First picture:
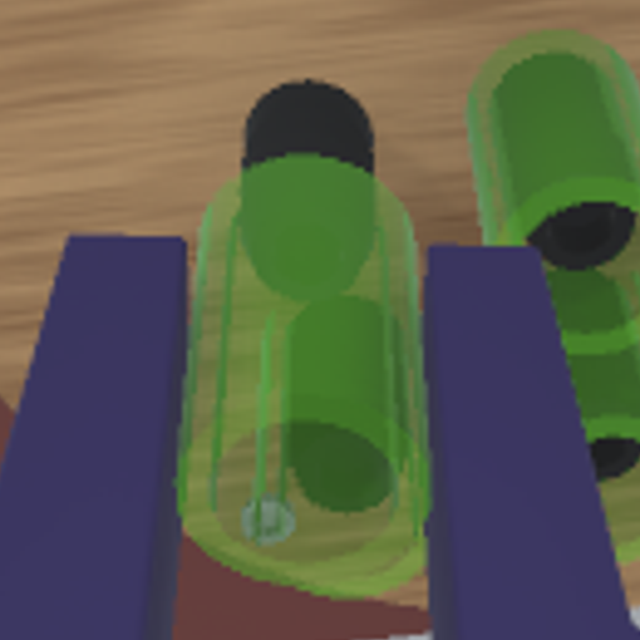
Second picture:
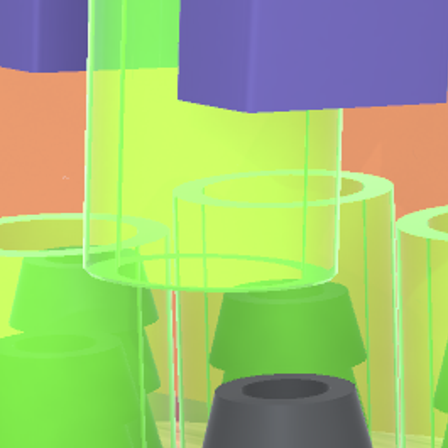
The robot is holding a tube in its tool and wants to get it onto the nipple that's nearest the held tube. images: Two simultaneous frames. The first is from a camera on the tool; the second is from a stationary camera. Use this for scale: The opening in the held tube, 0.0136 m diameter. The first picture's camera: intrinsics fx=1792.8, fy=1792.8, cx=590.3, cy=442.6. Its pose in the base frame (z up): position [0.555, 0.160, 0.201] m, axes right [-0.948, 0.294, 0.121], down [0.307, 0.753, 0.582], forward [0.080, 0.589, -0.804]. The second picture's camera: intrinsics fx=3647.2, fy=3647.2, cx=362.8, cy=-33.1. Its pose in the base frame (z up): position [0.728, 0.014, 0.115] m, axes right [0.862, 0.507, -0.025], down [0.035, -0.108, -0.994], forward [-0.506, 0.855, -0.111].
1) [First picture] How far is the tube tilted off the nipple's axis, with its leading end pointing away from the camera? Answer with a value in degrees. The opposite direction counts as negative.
-4

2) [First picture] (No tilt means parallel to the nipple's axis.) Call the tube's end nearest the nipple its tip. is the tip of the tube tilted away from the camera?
no

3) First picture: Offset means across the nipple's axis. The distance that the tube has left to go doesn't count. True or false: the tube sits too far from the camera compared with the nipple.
False

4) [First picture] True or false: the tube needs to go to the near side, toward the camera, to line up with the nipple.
False

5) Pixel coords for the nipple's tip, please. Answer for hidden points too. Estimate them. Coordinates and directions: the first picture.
[307, 254]

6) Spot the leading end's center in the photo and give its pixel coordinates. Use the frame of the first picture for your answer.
[307, 246]

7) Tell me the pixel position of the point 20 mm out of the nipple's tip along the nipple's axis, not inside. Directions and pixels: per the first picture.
[306, 373]

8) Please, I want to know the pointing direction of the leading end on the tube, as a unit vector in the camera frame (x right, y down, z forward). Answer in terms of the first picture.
[-0.11, -0.64, 0.76]

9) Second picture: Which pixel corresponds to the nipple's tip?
[285, 388]

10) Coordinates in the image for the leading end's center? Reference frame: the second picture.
[210, 272]

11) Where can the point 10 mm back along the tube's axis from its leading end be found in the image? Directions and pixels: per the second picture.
[214, 134]

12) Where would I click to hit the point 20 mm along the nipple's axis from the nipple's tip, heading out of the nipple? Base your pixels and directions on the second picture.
[277, 119]

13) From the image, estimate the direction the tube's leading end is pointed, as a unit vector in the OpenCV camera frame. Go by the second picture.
[-0.03, 1.00, 0.07]

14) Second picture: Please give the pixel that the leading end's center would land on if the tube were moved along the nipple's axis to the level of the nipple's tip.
[214, 402]

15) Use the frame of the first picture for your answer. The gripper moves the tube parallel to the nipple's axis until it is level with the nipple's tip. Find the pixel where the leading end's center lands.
[308, 194]
